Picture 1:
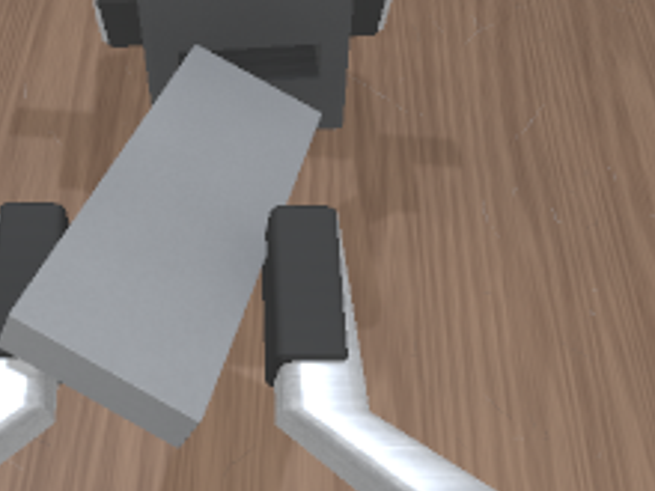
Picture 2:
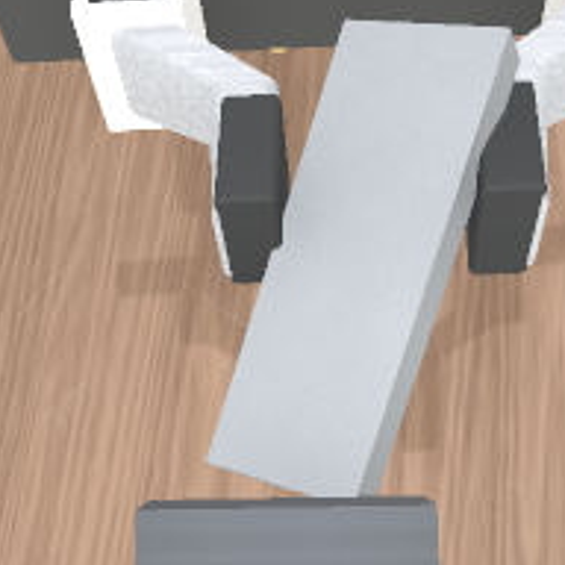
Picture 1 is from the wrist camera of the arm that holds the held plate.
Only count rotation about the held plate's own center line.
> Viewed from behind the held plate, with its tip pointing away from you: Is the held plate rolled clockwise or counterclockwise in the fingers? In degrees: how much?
Clockwise, 22°

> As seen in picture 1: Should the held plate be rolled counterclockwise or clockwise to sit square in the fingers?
Counterclockwise

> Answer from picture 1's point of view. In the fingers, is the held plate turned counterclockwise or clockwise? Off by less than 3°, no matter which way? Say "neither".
Clockwise
